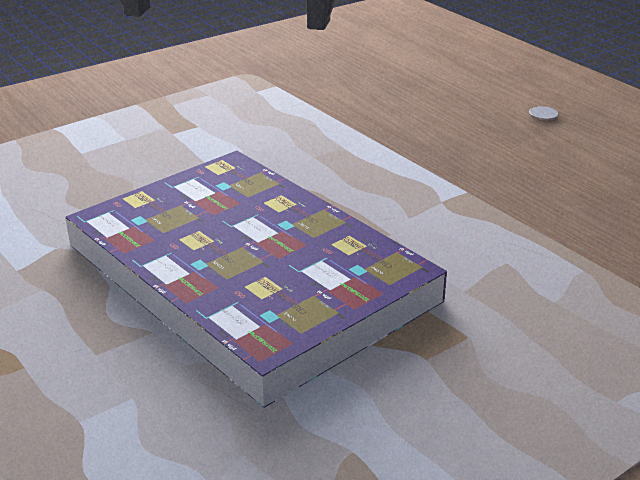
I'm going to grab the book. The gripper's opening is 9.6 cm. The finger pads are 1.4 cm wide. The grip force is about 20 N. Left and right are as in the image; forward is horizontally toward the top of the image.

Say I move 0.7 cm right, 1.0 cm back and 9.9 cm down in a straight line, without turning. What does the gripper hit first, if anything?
Nothing
